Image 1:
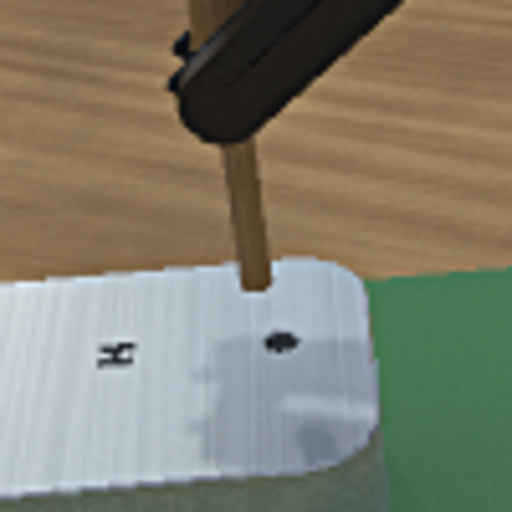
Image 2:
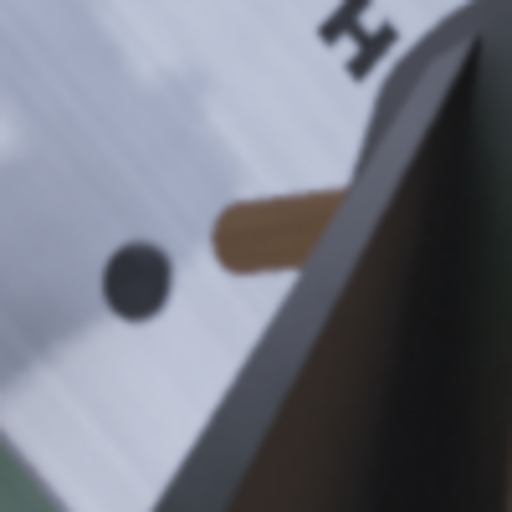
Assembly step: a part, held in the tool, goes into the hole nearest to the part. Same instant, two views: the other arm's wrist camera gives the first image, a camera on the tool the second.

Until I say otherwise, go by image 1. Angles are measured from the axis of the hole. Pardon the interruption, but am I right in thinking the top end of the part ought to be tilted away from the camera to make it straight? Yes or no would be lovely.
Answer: No
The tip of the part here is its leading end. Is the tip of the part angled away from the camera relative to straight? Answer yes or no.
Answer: no
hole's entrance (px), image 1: (281, 340)
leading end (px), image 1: (256, 283)
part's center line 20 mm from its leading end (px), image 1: (239, 156)
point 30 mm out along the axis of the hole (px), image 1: (262, 158)
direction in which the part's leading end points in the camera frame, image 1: [0.09, 0.91, 0.40]
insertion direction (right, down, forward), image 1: [0.06, 0.89, 0.44]
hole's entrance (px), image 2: (139, 280)
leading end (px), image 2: (242, 238)
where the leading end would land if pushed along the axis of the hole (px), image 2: (166, 251)
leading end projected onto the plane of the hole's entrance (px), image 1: (262, 342)
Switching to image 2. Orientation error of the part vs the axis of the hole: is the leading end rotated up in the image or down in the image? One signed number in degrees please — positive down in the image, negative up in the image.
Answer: -1
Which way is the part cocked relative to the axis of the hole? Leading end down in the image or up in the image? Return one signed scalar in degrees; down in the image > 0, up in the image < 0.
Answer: -1
